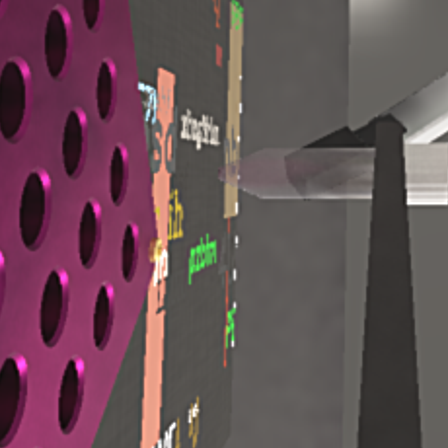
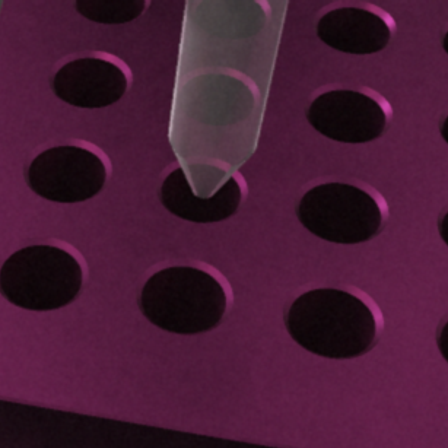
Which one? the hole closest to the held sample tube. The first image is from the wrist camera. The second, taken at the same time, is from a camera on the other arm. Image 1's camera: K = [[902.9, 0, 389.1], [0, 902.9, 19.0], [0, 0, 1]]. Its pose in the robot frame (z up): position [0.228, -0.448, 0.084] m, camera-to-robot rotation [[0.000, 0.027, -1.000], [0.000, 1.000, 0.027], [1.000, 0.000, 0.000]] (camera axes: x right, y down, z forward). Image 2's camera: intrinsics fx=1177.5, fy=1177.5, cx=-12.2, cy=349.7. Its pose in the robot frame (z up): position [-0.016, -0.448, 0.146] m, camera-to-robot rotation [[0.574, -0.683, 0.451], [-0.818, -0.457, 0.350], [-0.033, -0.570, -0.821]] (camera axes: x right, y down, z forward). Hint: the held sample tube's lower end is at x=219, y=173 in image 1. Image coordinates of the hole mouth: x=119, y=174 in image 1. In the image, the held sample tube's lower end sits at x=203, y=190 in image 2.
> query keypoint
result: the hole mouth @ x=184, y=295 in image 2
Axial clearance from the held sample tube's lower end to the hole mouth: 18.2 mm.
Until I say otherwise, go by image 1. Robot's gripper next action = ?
It's lined up and straight, so guide it straight in.
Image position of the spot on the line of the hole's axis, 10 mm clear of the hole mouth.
x=174, y=174
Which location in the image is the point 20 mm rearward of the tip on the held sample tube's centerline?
x=329, y=173
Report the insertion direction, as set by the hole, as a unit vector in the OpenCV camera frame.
[-1.00, 0.00, 0.00]
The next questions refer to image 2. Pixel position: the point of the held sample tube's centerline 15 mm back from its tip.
x=222, y=82
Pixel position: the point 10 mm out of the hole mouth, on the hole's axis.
x=193, y=240
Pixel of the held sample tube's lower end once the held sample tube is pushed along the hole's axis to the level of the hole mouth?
x=185, y=295
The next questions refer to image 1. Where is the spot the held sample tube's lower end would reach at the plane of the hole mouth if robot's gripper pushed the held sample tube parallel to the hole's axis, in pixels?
x=119, y=173
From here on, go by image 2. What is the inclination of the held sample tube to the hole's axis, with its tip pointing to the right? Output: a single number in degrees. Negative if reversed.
0
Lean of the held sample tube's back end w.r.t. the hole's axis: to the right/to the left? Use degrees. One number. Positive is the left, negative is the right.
0
